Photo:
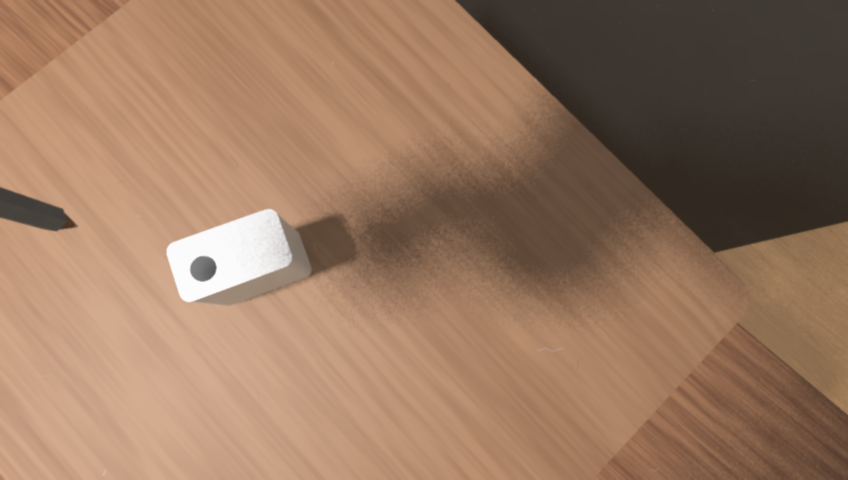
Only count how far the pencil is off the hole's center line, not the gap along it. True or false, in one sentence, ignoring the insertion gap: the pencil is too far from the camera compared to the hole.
True, it is too far from the camera.
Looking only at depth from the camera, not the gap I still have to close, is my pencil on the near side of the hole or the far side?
It's on the far side.
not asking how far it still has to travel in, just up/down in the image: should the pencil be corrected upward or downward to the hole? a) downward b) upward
a
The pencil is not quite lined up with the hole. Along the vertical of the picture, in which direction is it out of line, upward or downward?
Upward
